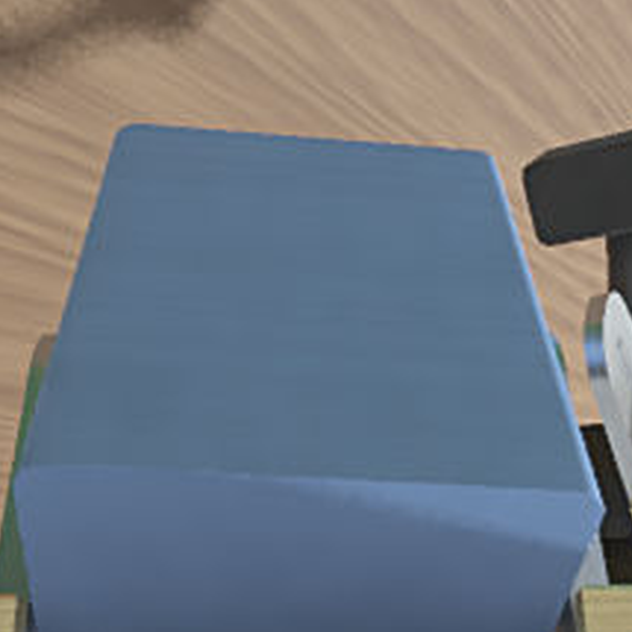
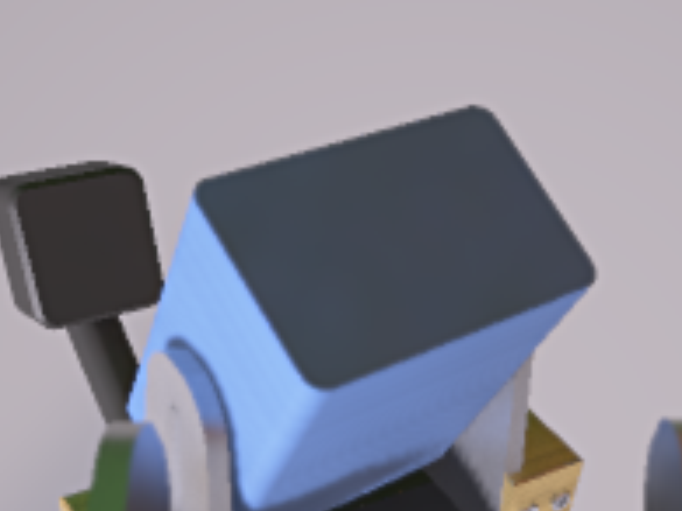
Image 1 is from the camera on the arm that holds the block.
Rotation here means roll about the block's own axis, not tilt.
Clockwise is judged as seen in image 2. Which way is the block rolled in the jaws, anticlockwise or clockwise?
anticlockwise
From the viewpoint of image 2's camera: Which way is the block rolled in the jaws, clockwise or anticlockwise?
anticlockwise
